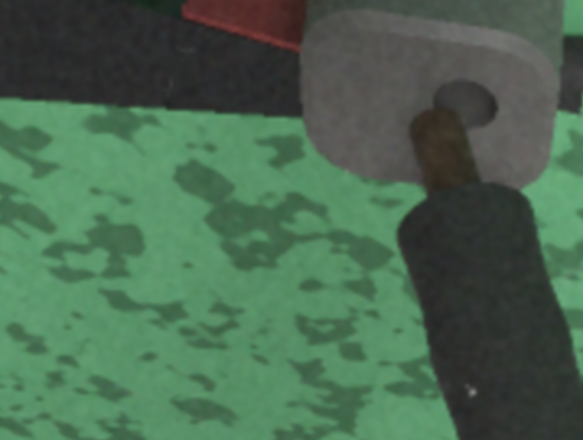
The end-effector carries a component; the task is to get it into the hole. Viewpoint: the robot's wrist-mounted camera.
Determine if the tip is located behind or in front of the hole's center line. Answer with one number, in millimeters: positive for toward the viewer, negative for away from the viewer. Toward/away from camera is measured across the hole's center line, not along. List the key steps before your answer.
Tip at x=435, y=125, hole at x=465, y=105
Gap along the axis ≈ 2.1 mm
Pushed straight in, it lands at x=437, y=106
Its miss has a component of 6.4 px away from the viewer
Scale that way ≈ 9.01 px/mm
Offset = 6.4 / 9.01 = 0.7 mm
Answer: -0.7
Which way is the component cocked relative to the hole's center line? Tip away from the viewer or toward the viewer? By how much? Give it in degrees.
toward, 8°
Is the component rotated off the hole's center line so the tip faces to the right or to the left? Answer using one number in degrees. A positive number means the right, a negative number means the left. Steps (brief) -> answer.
Tip at x=435, y=125
20 mm back along its center line: x=496, y=333
If it were straight, that would be at x=415, y=313
The difference has a component of 83.0 px to the right
At about 12.74 px/mm, that's 83.0 / 12.74 = 6.5 mm
Its back end leans asin(6.5 / 20) = 19° that way, so its tip points to the left
Answer: -19
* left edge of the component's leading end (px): x=407, y=128
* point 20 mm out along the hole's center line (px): x=447, y=290
